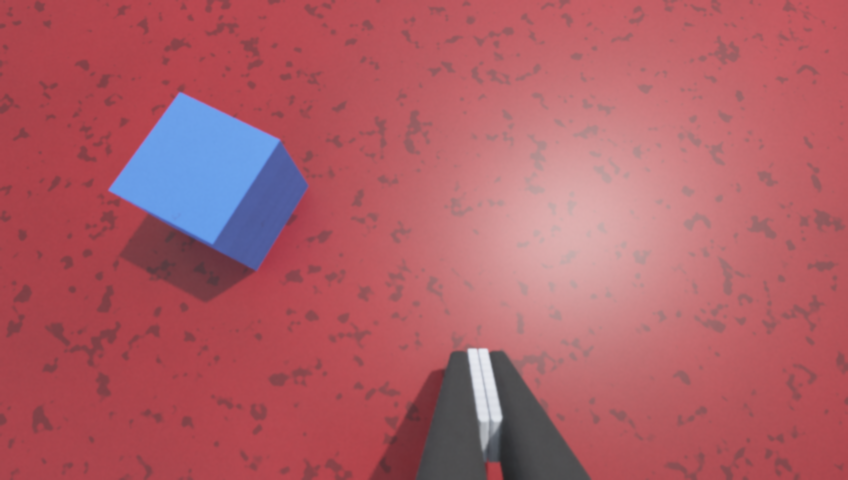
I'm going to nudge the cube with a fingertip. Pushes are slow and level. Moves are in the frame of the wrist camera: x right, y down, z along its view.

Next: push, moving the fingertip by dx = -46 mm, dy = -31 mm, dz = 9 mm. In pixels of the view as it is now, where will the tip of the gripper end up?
[260, 216]

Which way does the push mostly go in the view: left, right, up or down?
left

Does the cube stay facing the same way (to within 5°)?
Yes

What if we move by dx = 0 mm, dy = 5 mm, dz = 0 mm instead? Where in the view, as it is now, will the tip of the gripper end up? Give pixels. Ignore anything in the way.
[476, 393]
